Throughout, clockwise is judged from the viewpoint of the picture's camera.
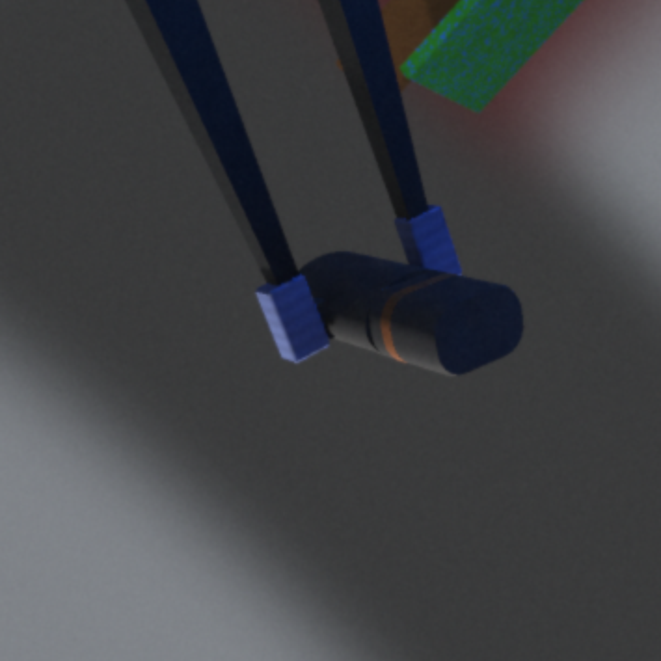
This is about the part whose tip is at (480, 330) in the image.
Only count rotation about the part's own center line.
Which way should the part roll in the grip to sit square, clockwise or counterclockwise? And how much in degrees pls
Counterclockwise, 8°
